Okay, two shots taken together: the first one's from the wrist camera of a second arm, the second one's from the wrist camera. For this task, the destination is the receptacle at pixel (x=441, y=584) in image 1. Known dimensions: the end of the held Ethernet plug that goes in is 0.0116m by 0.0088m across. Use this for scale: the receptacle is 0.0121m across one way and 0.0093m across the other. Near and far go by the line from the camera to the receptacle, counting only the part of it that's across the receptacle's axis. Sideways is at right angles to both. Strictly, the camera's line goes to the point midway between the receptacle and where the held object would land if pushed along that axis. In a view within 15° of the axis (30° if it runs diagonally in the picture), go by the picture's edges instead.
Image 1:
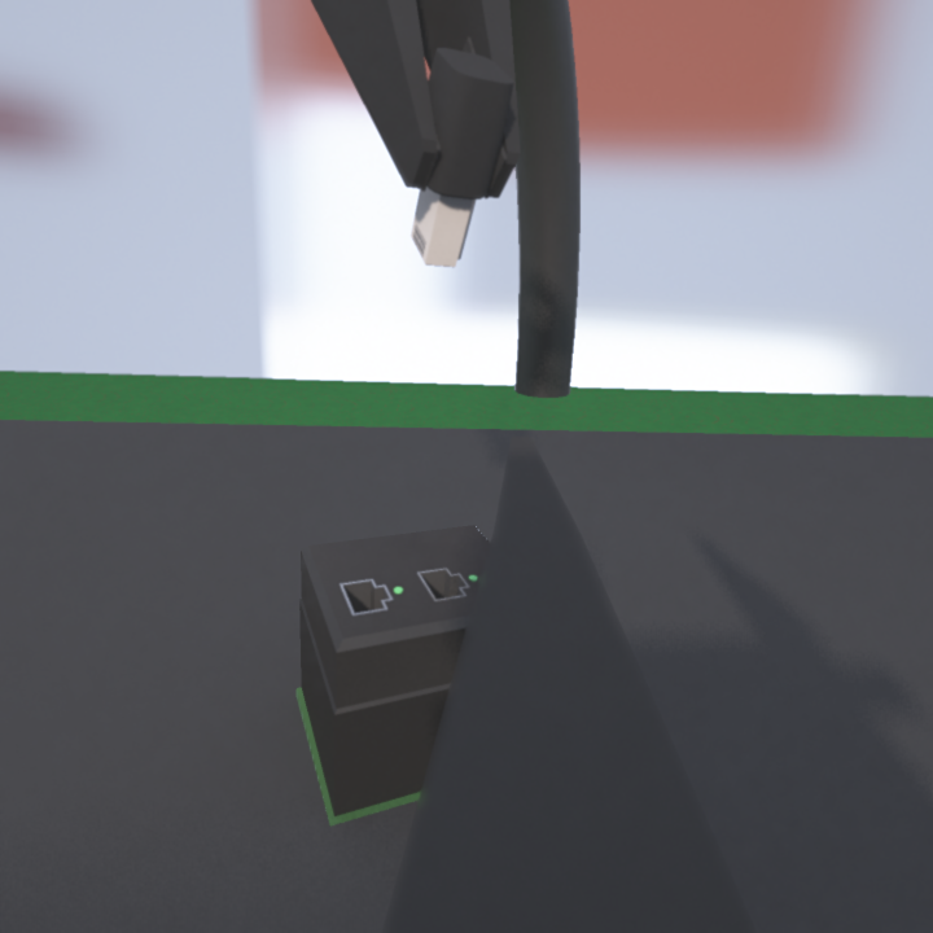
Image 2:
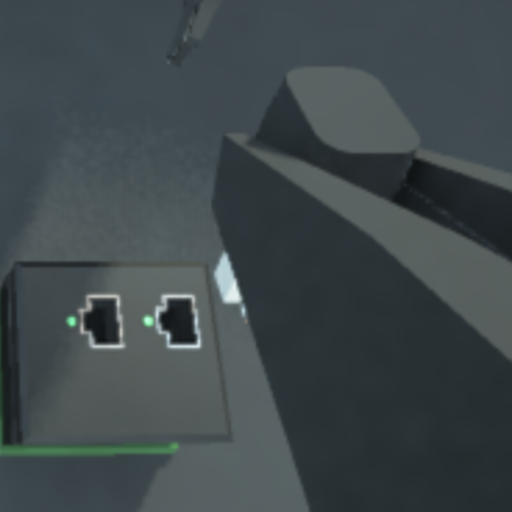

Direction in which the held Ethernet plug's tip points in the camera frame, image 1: [-0.25, 0.69, 0.68]
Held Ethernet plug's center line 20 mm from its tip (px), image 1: (454, 153)
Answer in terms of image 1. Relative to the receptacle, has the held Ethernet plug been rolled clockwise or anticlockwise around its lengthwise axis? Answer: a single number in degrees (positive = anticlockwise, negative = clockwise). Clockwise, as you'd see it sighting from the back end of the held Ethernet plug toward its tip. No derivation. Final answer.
-0.7
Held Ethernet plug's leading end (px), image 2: (256, 288)
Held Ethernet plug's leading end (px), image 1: (432, 252)
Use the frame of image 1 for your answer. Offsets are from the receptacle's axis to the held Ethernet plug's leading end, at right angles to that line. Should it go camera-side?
Yes.
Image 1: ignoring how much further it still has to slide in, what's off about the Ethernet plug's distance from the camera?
it's too far
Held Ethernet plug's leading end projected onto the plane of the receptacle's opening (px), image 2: (125, 350)
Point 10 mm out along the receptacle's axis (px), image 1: (443, 548)
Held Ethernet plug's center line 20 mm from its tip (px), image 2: (303, 196)
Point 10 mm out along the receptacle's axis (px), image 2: (114, 314)
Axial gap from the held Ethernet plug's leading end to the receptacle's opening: 77 mm
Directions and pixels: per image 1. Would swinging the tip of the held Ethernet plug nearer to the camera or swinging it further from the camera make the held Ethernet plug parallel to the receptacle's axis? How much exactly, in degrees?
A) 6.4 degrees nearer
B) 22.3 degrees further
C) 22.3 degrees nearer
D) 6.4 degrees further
C
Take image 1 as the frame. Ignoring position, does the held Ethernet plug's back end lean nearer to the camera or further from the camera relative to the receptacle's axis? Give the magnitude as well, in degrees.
22.3 degrees nearer
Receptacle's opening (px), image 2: (105, 321)
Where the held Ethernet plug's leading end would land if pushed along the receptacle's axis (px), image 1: (414, 571)
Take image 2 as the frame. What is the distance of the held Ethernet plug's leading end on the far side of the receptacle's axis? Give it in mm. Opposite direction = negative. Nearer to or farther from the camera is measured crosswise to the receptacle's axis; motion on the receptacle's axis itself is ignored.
1
